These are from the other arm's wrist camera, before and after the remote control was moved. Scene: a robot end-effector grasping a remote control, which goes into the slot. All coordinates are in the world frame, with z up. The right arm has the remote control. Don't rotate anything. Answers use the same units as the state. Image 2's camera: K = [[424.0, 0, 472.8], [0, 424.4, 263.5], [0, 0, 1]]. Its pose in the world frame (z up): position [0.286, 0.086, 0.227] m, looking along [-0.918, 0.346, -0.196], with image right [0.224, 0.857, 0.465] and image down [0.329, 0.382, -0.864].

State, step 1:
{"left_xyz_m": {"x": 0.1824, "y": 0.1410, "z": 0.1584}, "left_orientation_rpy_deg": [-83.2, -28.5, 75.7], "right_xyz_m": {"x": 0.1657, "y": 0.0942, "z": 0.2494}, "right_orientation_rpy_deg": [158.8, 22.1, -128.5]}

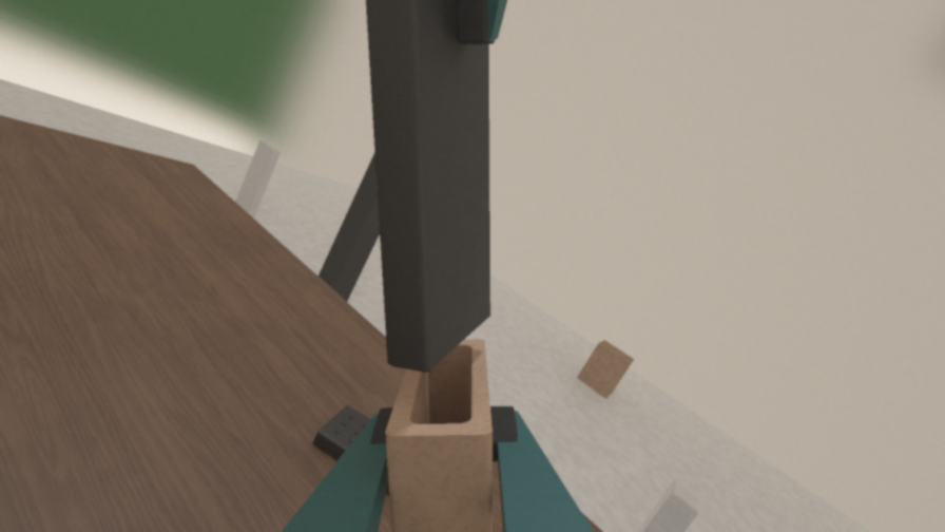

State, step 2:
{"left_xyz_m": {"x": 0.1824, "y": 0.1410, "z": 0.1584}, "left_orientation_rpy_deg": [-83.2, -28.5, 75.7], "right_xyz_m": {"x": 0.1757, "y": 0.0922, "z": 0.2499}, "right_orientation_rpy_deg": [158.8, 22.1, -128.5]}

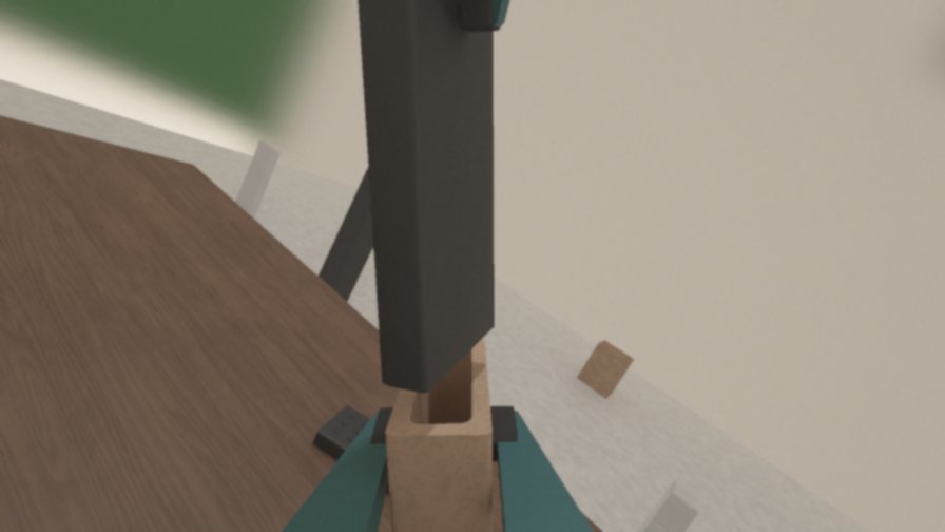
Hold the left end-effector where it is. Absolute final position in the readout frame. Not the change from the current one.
{"x": 0.1824, "y": 0.1410, "z": 0.1584}
